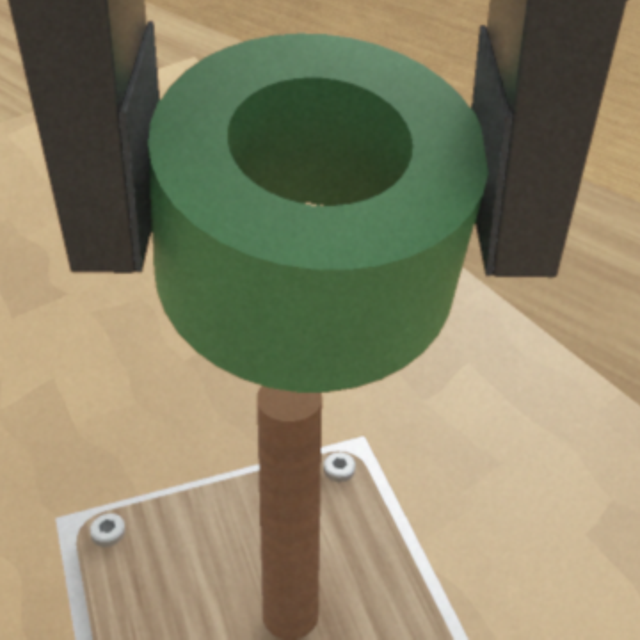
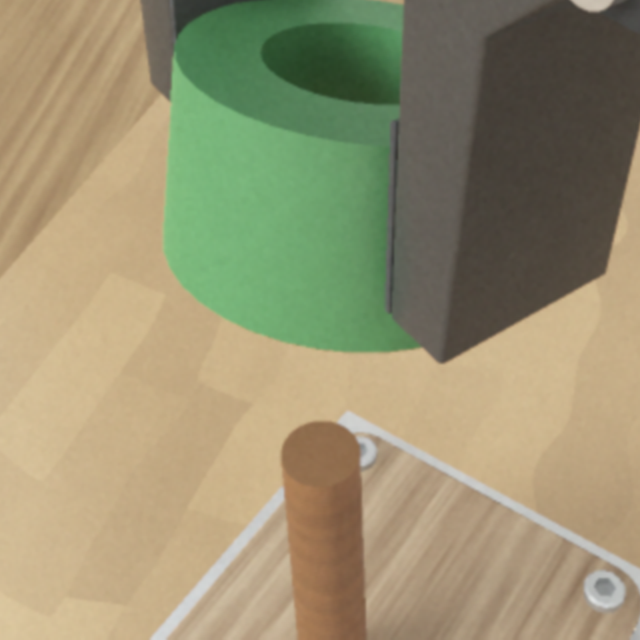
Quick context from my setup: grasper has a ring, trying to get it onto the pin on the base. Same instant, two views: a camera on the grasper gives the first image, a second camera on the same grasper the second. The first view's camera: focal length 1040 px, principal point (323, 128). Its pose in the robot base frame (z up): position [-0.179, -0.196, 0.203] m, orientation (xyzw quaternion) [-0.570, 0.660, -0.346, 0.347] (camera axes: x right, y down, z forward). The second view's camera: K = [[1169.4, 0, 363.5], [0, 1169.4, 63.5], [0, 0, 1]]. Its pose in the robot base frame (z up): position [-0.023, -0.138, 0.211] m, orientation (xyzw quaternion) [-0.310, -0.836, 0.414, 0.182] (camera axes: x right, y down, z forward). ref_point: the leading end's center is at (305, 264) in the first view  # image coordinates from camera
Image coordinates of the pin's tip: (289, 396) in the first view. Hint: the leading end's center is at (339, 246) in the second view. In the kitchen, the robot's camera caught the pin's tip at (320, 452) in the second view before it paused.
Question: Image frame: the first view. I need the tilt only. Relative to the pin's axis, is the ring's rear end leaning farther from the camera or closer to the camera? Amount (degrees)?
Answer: 13° closer
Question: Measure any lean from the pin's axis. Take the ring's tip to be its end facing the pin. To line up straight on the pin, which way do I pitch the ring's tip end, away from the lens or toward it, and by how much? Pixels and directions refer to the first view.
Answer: Toward the lens, 13°
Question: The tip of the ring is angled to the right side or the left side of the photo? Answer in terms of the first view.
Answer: It is angled to the left side.
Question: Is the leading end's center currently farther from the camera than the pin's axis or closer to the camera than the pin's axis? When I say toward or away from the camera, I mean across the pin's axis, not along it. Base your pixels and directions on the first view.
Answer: Closer
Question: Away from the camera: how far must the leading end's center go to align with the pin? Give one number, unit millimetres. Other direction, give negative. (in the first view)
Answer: +5.1
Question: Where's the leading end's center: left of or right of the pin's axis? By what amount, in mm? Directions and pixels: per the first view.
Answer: 2.1 mm right
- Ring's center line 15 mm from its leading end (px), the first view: (316, 175)
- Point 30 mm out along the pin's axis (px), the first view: (288, 214)
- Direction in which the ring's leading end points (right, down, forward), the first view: [-0.09, 0.73, 0.68]
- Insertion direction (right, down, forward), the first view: [-0.01, 0.87, 0.50]
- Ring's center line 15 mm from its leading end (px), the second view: (356, 114)
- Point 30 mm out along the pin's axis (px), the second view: (308, 252)
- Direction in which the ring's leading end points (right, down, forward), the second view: [-0.12, 0.92, 0.38]
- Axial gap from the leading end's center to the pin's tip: 26.4 mm
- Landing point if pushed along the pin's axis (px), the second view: (346, 418)
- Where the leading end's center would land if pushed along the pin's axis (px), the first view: (305, 425)
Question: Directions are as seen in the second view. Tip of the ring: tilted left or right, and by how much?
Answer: Left by 9°
